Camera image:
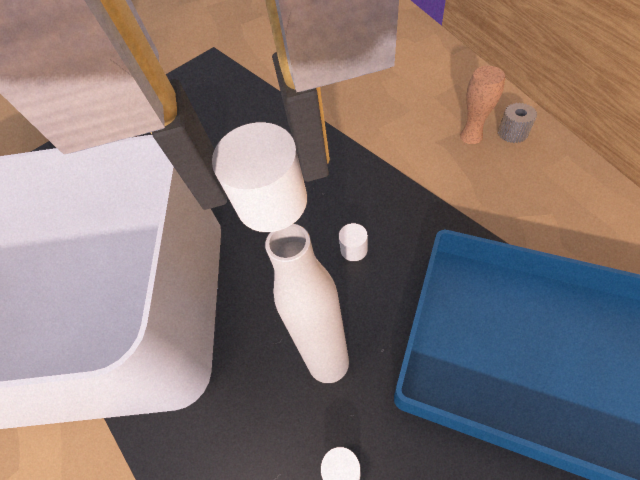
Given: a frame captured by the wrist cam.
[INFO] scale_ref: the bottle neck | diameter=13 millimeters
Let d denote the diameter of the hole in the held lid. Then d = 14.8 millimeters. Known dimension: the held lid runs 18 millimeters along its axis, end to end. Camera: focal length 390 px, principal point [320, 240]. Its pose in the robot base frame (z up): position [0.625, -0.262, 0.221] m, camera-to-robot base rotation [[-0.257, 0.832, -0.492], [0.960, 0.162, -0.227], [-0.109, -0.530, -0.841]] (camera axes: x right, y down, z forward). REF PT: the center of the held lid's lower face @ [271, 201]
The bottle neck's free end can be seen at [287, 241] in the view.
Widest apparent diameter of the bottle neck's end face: 45 px
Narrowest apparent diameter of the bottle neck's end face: 37 px
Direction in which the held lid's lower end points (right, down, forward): [0.11, 0.47, 0.88]
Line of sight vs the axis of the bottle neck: 33.8°
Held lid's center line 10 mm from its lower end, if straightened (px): [262, 174]
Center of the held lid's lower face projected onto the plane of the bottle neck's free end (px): [285, 241]
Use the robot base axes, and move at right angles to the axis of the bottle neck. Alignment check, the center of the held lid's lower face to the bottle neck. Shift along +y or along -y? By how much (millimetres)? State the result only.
+y, 0.5 mm
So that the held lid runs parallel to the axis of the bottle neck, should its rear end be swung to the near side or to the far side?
Far side
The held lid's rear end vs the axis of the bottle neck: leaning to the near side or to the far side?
Near side
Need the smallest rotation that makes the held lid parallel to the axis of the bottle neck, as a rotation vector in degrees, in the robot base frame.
[1, -4, 0]
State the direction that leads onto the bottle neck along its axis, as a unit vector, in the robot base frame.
[0.00, 0.00, -1.00]
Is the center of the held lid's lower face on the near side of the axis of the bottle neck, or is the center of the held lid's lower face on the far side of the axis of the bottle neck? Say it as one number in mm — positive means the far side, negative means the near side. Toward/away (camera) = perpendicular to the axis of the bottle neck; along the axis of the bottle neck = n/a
0.2
